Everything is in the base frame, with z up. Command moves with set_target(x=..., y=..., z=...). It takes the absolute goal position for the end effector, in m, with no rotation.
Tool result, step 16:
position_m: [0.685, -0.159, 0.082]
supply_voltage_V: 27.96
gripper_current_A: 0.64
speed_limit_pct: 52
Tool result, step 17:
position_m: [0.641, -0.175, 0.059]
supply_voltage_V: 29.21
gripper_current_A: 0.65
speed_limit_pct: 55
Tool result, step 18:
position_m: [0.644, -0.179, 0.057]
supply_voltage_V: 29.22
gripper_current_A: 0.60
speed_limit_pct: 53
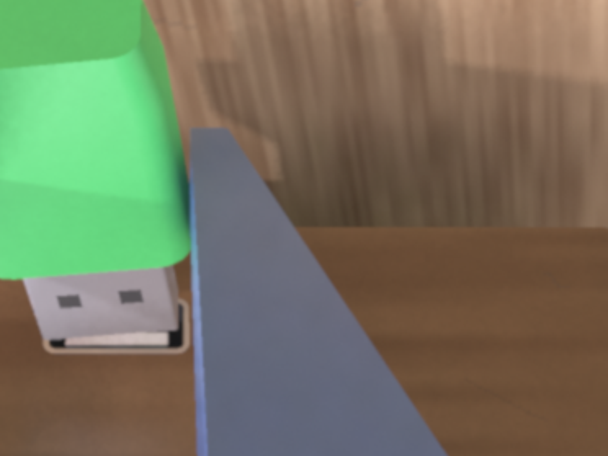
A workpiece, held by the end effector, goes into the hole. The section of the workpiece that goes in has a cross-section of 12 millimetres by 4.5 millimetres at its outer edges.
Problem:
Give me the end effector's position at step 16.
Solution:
[0.685, -0.159, 0.082]

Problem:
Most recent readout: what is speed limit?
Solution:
53%
